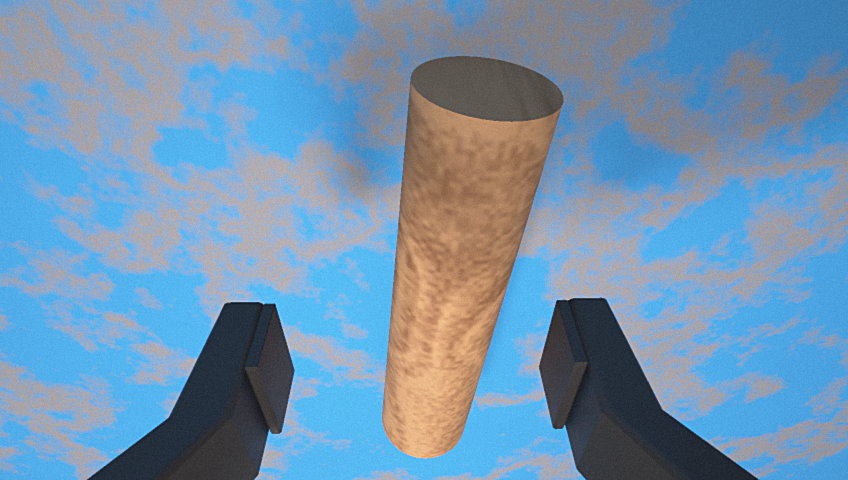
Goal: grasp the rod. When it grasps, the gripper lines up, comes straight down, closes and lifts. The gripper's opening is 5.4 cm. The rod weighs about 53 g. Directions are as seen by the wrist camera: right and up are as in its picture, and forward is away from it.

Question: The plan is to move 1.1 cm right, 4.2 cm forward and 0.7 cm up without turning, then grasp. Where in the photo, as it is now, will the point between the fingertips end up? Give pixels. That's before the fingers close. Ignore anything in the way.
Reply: [456, 285]

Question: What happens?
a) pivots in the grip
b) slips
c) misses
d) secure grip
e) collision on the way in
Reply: d

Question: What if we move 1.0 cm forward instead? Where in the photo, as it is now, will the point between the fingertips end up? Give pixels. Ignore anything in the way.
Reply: [417, 327]

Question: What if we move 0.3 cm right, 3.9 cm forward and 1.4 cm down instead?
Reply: [430, 357]

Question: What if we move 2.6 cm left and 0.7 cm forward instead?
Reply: [301, 330]

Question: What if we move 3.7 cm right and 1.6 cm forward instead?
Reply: [569, 322]
